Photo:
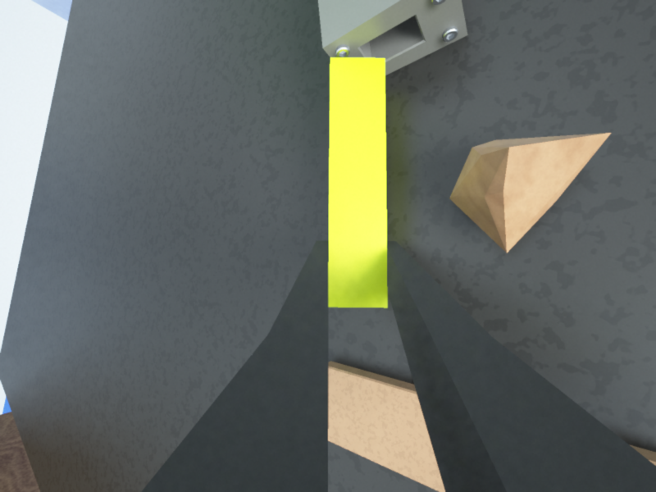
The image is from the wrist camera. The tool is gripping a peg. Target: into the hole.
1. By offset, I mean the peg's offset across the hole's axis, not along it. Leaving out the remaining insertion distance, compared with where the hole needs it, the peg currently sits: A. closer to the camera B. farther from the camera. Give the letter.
B
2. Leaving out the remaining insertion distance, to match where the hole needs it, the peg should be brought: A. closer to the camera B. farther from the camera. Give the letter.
A
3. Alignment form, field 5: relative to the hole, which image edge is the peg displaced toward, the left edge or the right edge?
Left edge
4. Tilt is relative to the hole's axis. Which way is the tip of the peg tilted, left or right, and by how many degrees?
Right, 6 degrees
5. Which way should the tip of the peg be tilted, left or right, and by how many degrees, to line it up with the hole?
Left, 6 degrees
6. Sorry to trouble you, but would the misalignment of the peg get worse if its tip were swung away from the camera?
No
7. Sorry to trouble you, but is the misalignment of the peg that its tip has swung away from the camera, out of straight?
No
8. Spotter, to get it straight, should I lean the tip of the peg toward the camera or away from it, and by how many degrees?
Away from the camera, 2°
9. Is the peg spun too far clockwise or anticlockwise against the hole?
clockwise
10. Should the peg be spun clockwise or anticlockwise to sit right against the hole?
anticlockwise
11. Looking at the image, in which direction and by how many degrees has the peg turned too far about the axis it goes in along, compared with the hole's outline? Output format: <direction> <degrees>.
clockwise 32
